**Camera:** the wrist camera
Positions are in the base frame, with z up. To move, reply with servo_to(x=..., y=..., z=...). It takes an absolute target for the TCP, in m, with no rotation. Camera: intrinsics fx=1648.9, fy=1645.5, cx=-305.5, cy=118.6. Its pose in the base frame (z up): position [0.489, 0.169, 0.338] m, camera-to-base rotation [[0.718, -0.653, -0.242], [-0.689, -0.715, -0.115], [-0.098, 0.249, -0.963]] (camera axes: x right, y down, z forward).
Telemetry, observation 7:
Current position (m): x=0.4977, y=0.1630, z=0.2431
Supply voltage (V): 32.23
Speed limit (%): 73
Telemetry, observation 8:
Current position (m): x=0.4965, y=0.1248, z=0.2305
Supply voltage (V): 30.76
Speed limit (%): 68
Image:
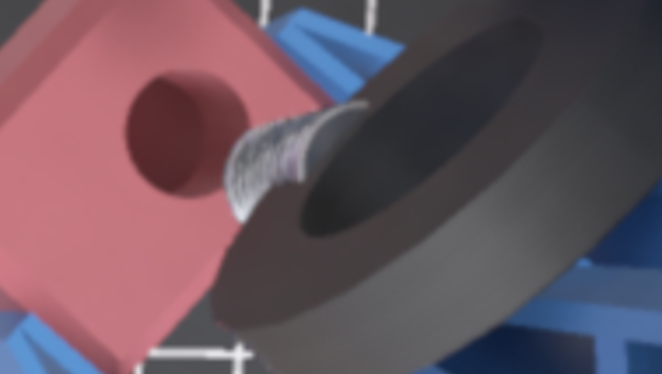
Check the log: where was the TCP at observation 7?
x=0.4977, y=0.1630, z=0.2431
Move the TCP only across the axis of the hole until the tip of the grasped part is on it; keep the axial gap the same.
servo_to(x=0.4975, y=0.1296, z=0.2298)
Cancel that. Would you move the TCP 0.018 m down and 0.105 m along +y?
servo_to(x=0.4965, y=0.2298, z=0.2125)
